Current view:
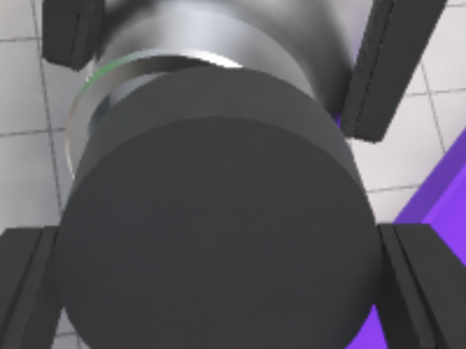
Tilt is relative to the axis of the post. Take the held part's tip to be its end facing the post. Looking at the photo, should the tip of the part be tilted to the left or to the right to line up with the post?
To the right.
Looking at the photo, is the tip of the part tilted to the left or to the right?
To the left.
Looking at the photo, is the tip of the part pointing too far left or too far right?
It's pointing too far left.
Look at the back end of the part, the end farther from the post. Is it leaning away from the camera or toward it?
Toward it
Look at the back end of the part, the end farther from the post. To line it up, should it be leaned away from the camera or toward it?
Away
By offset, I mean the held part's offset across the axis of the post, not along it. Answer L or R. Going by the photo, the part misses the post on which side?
R
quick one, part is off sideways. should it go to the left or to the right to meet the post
to the left
